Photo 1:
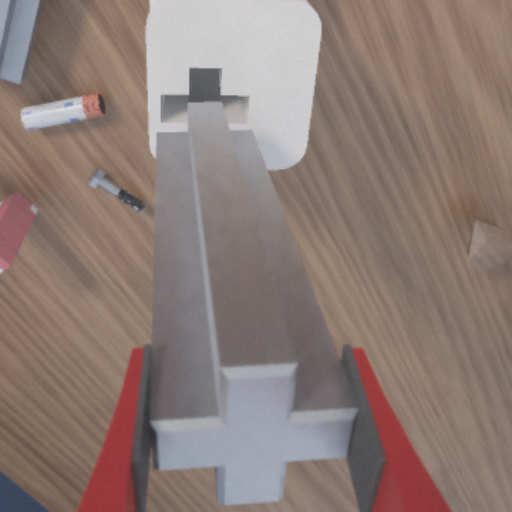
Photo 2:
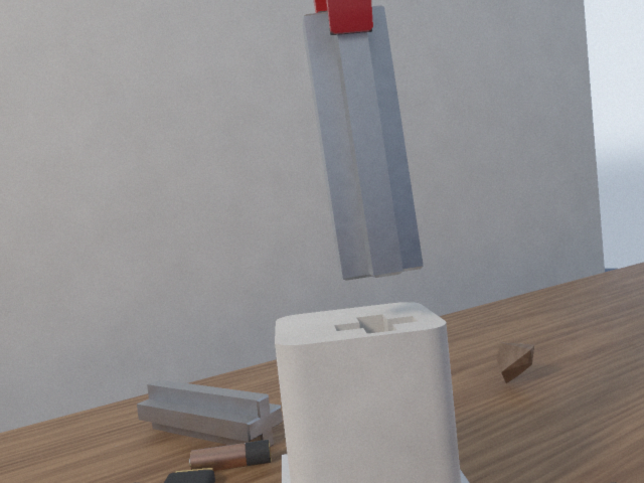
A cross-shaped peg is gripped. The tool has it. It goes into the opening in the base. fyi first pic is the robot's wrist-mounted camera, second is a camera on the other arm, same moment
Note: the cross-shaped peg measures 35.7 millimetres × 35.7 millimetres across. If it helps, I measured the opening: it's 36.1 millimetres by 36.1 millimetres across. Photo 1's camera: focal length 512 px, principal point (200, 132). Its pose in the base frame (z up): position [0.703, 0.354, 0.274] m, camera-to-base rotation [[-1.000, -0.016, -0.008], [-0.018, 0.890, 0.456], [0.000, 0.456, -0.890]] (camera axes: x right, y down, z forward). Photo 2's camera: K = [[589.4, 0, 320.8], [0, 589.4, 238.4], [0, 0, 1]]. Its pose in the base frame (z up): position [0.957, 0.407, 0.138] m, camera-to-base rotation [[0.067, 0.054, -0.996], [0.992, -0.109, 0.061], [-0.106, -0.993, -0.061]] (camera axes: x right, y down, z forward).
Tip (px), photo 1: (204, 144)
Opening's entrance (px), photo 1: (204, 109)
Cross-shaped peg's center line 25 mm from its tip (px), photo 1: (209, 177)
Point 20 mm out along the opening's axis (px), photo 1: (205, 131)
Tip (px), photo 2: (381, 274)
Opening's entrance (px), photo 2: (375, 323)
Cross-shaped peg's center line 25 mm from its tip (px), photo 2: (372, 218)
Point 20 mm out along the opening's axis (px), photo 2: (371, 279)
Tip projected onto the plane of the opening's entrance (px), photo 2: (386, 322)
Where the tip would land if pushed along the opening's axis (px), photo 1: (203, 119)
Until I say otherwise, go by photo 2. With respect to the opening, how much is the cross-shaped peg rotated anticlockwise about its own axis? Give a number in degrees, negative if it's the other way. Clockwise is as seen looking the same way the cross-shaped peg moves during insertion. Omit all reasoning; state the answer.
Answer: 1.0
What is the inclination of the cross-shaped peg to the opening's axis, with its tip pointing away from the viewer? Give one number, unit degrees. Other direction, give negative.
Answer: -3.5
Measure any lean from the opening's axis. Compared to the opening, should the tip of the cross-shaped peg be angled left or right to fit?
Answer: Left.
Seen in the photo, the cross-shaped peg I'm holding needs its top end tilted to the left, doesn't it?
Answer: No
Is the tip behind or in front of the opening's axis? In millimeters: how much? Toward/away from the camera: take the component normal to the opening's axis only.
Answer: 0.5 mm behind
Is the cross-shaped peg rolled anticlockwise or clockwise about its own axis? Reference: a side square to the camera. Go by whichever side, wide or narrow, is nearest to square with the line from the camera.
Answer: Anticlockwise
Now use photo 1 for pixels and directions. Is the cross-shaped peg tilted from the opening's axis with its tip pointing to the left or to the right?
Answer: Left
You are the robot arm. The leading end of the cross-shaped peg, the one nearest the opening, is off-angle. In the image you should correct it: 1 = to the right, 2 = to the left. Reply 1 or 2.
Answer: 1
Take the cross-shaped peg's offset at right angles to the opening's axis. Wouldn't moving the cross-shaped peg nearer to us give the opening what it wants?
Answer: Yes
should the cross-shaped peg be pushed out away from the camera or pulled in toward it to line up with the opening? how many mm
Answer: pulled in toward the camera, 4.7 mm
